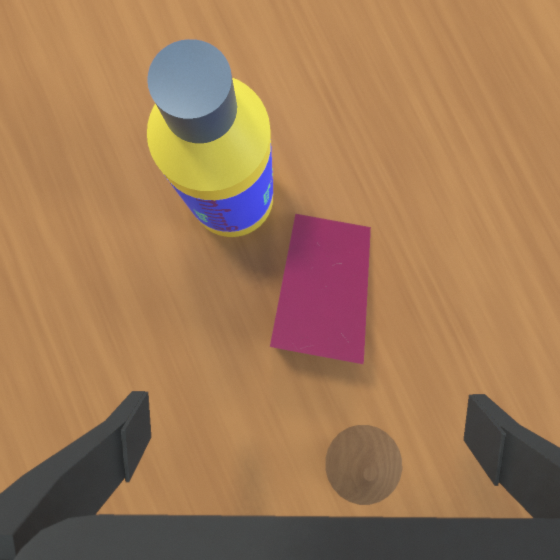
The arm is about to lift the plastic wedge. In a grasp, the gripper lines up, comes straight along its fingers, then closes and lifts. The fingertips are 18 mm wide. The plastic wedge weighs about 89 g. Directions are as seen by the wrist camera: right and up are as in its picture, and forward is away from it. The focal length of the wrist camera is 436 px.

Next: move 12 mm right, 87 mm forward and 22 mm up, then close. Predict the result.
It's held firmly, and lifts cleanly.

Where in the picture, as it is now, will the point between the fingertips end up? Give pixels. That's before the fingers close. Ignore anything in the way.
(319, 325)

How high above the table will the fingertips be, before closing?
29 mm

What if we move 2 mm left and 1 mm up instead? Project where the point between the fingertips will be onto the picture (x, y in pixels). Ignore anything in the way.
(301, 414)

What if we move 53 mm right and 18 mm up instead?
(462, 363)

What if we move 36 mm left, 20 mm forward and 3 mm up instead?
(211, 391)

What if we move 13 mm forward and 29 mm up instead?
(305, 327)

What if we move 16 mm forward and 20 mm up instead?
(305, 348)

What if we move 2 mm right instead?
(312, 415)
